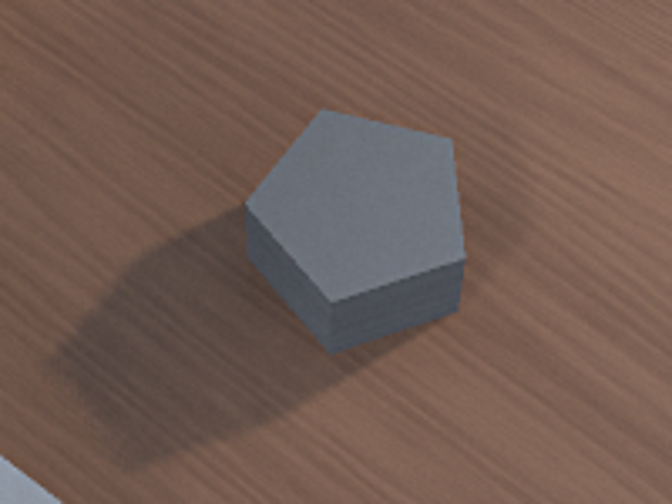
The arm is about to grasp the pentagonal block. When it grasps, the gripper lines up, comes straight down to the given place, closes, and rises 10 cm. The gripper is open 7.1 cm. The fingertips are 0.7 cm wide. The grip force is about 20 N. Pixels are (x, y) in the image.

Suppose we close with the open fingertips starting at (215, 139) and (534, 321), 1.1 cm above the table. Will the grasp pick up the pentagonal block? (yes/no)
yes
